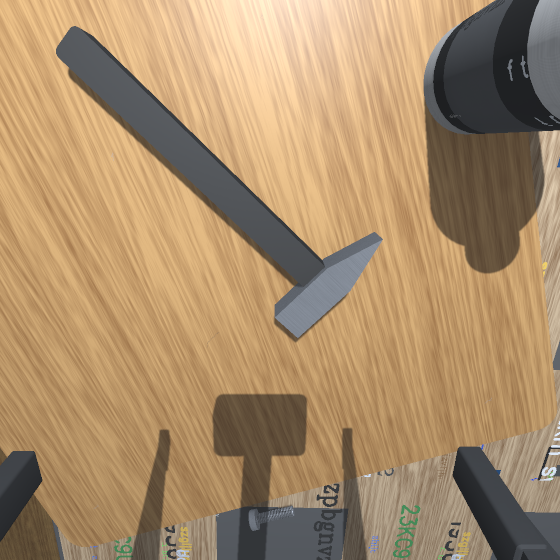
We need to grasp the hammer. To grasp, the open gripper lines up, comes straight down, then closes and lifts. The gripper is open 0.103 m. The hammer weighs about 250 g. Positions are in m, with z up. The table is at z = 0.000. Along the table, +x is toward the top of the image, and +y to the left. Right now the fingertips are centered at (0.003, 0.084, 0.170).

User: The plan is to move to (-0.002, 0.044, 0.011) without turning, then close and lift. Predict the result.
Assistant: It's held firmly, and lifts cleanly.

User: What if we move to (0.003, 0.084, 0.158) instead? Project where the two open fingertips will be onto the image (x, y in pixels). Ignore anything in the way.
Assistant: (65, 430) and (434, 426)
